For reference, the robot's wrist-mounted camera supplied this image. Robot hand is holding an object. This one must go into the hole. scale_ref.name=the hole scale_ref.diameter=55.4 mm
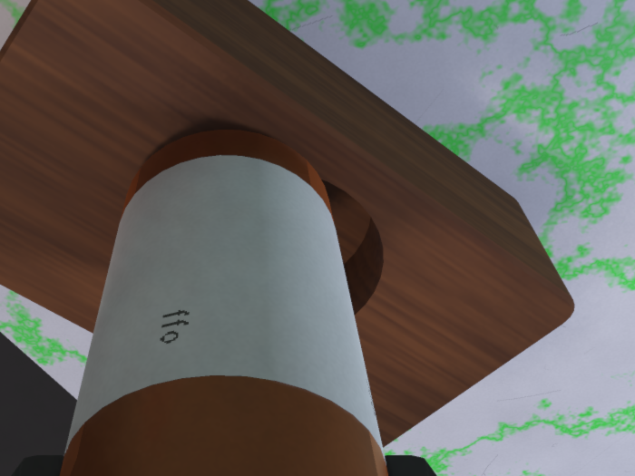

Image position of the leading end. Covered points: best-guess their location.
[227, 214]
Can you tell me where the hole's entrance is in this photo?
[269, 264]
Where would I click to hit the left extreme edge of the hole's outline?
[157, 261]
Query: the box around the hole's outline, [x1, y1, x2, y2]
[157, 169, 382, 343]
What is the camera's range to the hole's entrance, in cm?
16.9 cm
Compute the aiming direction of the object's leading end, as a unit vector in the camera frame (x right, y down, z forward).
[0.01, -0.51, 0.86]
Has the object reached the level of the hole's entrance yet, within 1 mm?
yes
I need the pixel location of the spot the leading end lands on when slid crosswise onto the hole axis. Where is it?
[269, 266]
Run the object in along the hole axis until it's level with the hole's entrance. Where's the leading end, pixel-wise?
[227, 211]
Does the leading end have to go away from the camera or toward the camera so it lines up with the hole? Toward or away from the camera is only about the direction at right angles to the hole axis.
away
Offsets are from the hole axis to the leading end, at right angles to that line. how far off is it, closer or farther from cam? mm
closer, 16 mm
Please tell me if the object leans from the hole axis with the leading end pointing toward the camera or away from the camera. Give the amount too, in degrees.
1° away
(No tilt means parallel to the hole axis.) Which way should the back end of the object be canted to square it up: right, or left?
It should be canted left.
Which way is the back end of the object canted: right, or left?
It's canted right.
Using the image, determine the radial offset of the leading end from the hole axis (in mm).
19
